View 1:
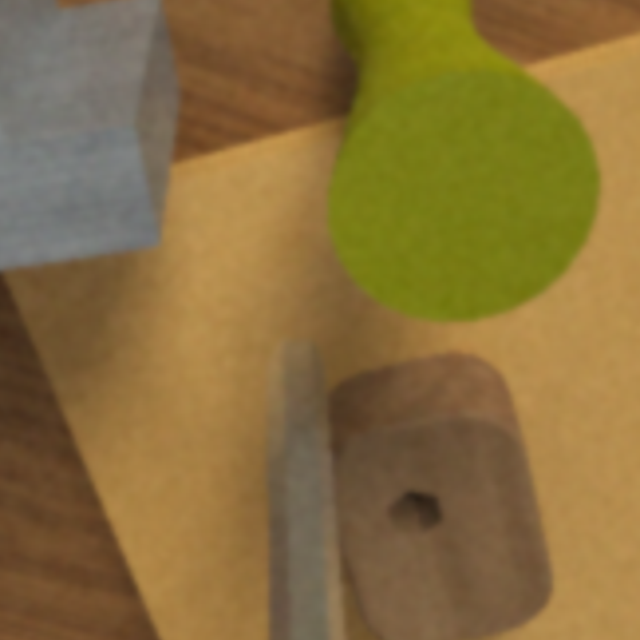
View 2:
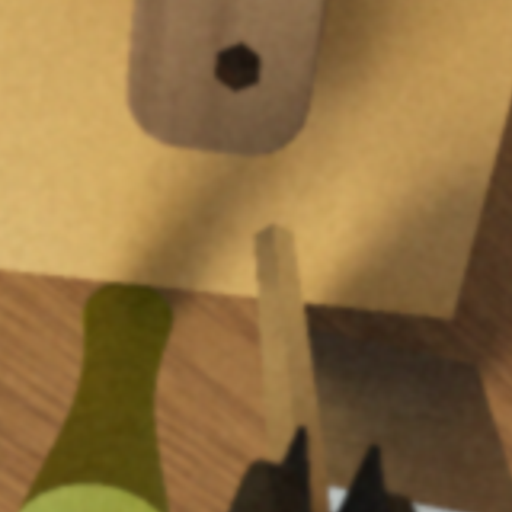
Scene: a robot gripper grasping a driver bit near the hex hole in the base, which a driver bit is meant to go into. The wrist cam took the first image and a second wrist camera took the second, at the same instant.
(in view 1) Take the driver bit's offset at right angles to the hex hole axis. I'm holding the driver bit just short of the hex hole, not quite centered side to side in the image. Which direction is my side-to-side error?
Leftward.

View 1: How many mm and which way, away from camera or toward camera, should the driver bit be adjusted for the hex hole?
27.7 mm away from the camera.

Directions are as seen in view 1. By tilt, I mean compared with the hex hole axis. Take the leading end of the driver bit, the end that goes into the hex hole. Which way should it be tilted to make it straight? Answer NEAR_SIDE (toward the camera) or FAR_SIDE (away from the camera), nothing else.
FAR_SIDE

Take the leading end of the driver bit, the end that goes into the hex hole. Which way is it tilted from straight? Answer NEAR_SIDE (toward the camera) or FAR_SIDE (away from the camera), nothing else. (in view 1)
NEAR_SIDE

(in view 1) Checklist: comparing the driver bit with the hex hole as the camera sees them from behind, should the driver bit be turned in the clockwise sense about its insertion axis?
Yes
